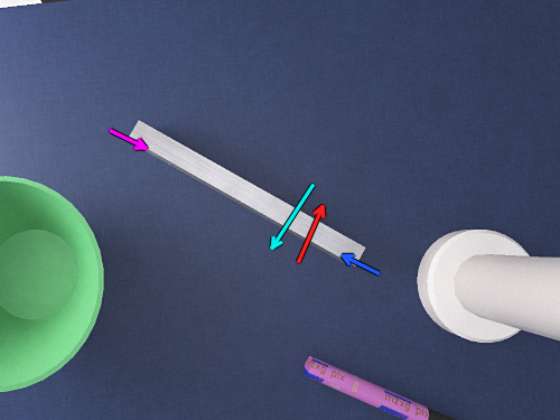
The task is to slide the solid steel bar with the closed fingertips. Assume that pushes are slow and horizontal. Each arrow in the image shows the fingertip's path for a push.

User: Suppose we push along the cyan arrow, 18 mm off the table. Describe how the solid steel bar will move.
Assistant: It slides, and turns clockwise by about 20° (seen from above).
